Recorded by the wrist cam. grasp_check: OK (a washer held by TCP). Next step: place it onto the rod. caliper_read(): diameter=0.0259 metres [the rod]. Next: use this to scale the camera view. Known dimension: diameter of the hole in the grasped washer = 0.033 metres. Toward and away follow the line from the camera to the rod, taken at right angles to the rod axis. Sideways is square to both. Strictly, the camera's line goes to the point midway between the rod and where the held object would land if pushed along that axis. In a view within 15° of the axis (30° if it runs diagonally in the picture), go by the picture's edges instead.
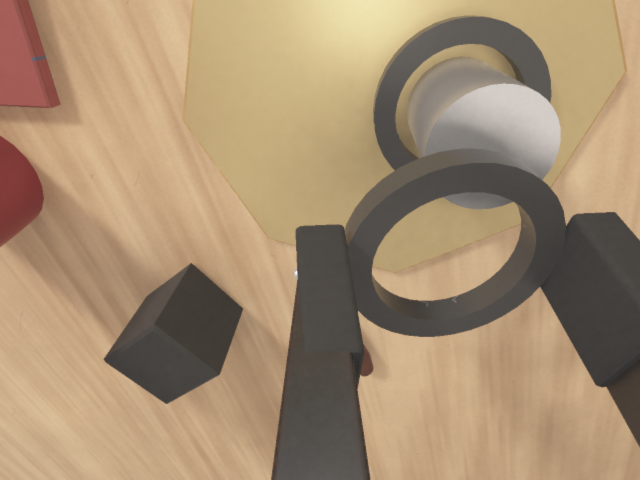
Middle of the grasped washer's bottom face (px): (443, 245)
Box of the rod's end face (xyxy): [425, 83, 560, 209]
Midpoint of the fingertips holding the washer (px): (447, 252)
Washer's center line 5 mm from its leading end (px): (450, 260)
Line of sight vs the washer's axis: 42°
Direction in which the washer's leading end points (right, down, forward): [-0.07, -0.59, 0.80]
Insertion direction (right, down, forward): [0.08, -0.53, 0.85]
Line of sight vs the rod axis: 26°
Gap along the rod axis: 6 mm
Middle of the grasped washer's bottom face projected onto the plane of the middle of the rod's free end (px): (438, 231)
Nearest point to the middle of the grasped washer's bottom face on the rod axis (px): (499, 162)
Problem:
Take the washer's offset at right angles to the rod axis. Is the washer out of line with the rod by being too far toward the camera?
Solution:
No
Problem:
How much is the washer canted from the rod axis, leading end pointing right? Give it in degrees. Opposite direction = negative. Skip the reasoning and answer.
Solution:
-5
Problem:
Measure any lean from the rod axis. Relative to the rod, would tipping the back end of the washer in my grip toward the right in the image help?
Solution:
No
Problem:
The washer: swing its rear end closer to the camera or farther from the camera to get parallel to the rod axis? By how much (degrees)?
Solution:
Closer, 8°
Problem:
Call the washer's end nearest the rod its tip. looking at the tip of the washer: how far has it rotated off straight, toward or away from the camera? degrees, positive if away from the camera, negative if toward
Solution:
-8°
